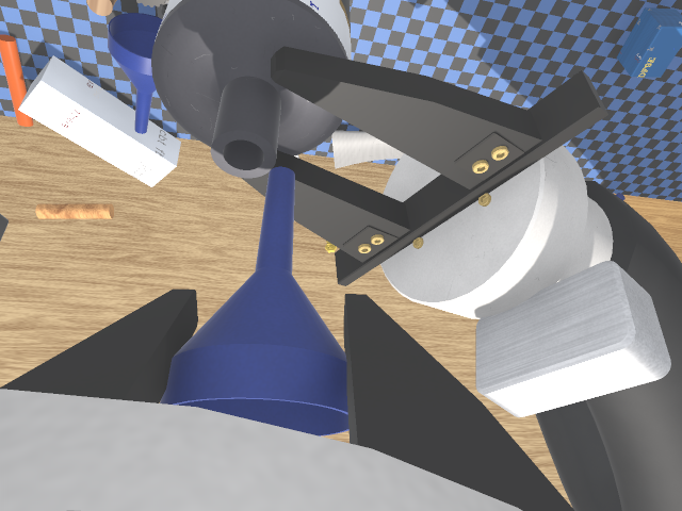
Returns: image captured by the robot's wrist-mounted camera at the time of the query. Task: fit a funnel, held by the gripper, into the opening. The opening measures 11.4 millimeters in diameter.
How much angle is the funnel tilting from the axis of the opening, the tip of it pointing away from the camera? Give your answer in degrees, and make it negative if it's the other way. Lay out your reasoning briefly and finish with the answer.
If it were straight, the funnel would be seen about 46° from end-on
It's seen about 52° from end-on
Its rear end leans 52 - 46 = 6° away from the camera, so its tip points toward the camera
So: -6
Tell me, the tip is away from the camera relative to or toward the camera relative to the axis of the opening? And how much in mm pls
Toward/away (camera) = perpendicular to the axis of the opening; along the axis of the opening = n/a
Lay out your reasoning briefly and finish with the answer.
Tip at (282, 175), opening at (243, 155)
Gap along the axis ≈ 3.2 mm
Pushed straight in, it lands at (282, 167)
Its miss has a component of 5.7 px away from the camera
Scale that way ≈ 2.55 px/mm
Offset = 5.7 / 2.55 = 2.2 mm
So: 2.2 mm away
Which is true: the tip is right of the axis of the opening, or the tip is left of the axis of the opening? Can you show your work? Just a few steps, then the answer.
Tip at (282, 175), opening at (243, 155)
Gap along the axis ≈ 3.2 mm
Pushed straight in, it lands at (282, 167)
Its miss has a component of 40.2 px right
Scale that way ≈ 3.62 px/mm
Offset = 40.2 / 3.62 = 11.1 mm
So: Right
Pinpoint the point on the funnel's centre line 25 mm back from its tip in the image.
(275, 252)
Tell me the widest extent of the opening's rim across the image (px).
42
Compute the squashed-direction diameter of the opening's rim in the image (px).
29
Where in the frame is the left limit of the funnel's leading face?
(268, 173)
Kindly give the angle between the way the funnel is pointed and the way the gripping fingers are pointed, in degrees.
40
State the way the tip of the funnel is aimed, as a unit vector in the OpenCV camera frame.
[0.01, -0.87, 0.49]
